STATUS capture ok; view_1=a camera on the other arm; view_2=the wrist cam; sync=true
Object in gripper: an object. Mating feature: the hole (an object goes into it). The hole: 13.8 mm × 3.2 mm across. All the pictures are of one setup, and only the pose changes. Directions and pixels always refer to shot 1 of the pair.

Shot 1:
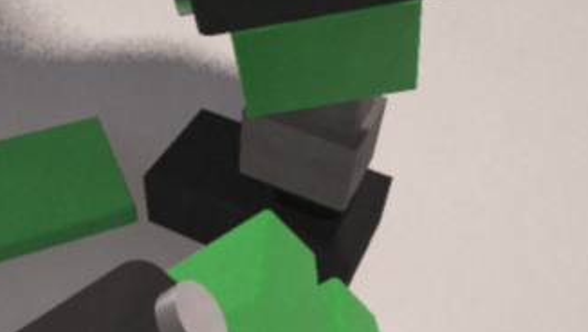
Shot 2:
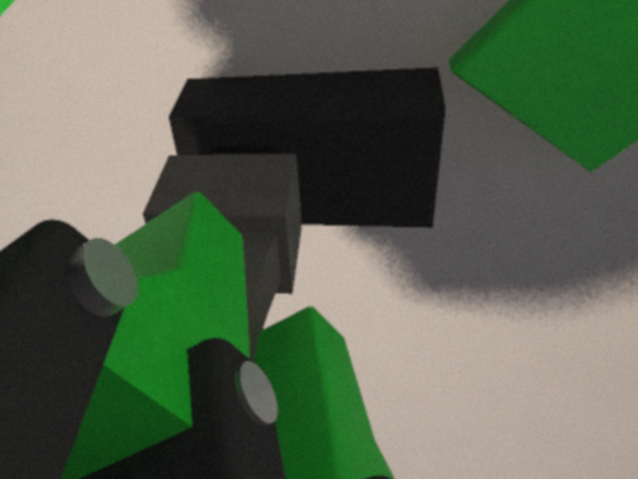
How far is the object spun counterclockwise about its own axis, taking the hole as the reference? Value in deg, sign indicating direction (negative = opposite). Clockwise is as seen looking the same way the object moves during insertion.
0
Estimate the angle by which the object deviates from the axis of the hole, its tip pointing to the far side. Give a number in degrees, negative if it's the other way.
0
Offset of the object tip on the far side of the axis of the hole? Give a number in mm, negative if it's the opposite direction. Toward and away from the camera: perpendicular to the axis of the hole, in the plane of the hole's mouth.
0
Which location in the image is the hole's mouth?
(303, 206)
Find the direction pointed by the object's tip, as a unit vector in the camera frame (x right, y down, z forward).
[-0.03, 0.67, 0.74]

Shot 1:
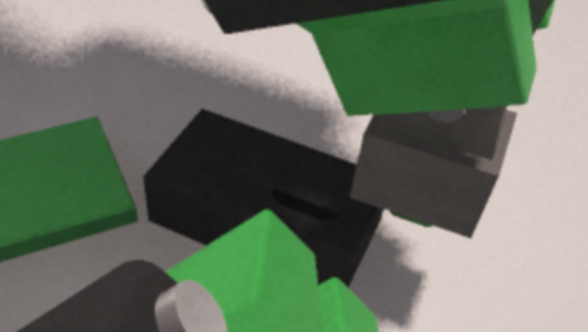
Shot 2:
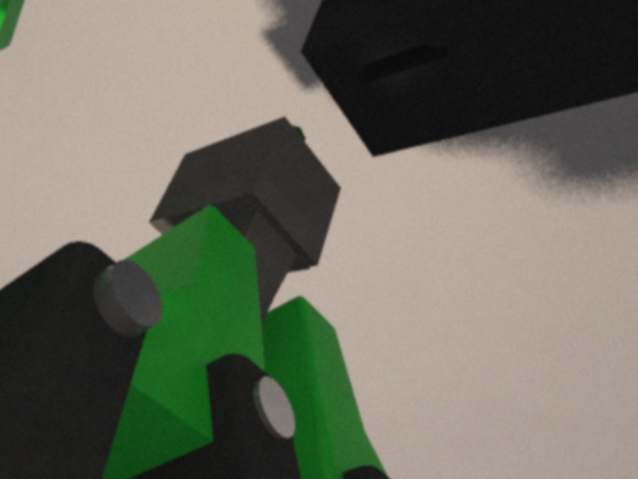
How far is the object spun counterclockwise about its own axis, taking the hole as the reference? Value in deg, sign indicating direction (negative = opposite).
2
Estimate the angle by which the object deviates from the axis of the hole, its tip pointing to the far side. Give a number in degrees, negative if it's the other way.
1
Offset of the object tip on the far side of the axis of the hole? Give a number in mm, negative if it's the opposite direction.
-3
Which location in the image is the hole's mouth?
(303, 206)
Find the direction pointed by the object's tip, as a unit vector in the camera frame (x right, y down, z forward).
[-0.01, 0.66, 0.75]
